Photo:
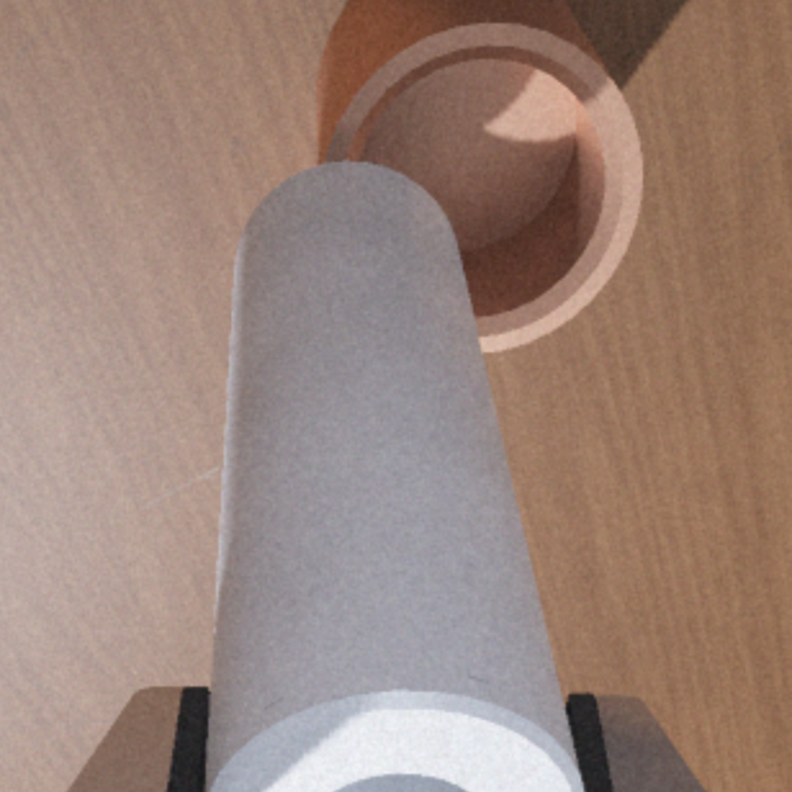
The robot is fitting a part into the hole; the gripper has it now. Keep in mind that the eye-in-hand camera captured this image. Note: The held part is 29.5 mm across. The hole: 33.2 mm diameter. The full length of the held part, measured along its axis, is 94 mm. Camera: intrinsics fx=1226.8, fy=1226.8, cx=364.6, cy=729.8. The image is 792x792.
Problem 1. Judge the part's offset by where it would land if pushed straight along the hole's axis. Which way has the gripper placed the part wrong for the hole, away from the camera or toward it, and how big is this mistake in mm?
Away from the camera, 3.4 mm.
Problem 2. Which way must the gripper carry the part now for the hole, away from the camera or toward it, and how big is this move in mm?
Toward the camera, 3.4 mm.
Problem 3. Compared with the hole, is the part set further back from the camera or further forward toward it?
Further back
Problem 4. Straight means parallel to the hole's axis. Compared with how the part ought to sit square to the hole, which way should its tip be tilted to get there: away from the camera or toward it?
Away from the camera
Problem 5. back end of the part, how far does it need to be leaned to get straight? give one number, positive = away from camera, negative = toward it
-2°
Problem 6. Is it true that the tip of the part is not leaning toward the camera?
No
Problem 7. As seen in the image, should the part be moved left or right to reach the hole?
Right
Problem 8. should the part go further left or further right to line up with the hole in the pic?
further right
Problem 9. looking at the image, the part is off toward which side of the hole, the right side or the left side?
the left side
